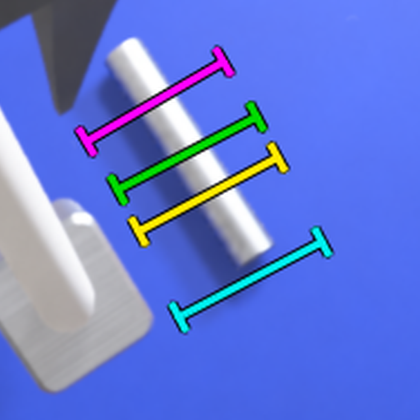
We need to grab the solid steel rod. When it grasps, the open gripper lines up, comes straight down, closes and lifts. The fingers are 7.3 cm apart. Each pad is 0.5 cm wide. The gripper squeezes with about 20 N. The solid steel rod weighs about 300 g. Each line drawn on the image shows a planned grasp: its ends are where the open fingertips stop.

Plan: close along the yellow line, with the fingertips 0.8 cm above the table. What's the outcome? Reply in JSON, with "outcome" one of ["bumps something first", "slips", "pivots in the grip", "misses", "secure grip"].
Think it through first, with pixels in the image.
Open fingertips: (138, 231) and (277, 157)
Way in: clear.
The fingers overlap it by 1.3 cm from their tips.
Width at the pads: 2.0 cm
Once gripped, the pads press on it head-on.
Weight: about 300 g
Center of mass: (187, 152), 2.1 cm horizontally from the middle of where it's gripped
The pads can hold that.
Answer: {"outcome": "secure grip"}
